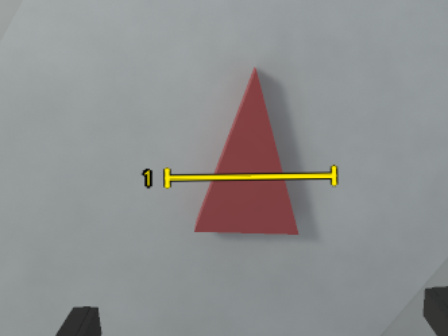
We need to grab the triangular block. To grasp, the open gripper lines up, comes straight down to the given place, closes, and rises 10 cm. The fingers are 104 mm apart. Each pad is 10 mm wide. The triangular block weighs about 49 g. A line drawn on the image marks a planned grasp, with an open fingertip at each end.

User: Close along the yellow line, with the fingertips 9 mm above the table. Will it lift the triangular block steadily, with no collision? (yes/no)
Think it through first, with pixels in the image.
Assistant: Open fingertips: (167, 178) and (334, 175)
Way in: clear.
The fingers overlap it by 8 mm from their tips.
Width at the pads: 46 mm
Once gripped, the pads press on it about 20° from head-on.
Weight: about 49 g
Center of mass: (249, 177), 1 mm horizontally from the middle of where it's gripped
The pads can hold that.
Answer: yes
